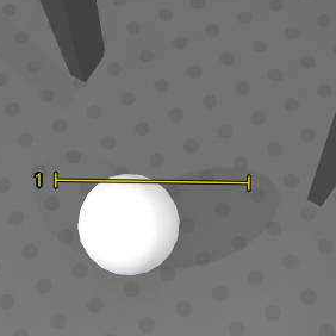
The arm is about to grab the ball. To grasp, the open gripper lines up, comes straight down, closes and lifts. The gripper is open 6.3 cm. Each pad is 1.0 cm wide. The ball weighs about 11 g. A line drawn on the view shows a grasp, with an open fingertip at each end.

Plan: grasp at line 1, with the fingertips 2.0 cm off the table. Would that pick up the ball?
No
